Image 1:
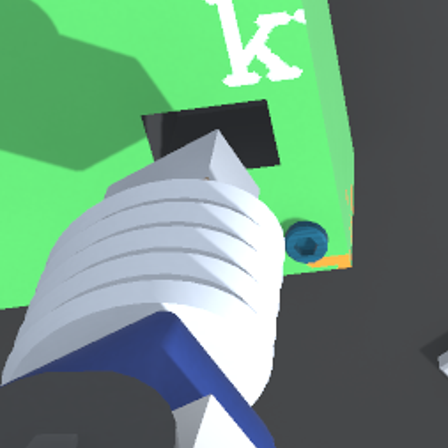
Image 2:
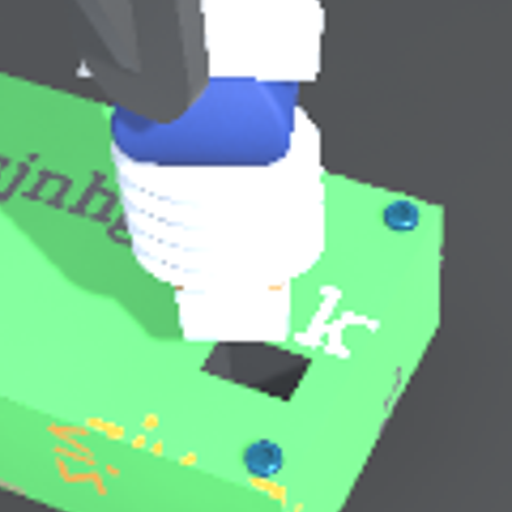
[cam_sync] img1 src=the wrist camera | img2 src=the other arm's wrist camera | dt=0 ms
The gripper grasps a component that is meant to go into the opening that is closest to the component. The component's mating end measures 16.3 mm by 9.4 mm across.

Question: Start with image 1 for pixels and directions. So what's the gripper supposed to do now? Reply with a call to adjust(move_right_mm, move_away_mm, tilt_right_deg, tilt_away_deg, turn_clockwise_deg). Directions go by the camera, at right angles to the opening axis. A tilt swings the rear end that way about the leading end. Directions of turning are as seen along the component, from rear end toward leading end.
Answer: adjust(2.0, -1.0, 0, 0, 21)
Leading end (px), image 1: [184, 184]
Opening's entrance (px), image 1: [211, 140]
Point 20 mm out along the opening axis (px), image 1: [193, 220]
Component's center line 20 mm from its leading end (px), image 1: [161, 274]
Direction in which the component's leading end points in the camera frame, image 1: [0.00, -0.61, 0.79]
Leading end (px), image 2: [238, 318]
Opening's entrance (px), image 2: [256, 364]
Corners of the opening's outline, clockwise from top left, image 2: [224, 328], [313, 358], [288, 402], [198, 370]
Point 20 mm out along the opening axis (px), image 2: [246, 286]
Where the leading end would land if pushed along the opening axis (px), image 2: [244, 360]
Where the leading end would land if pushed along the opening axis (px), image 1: [195, 142]
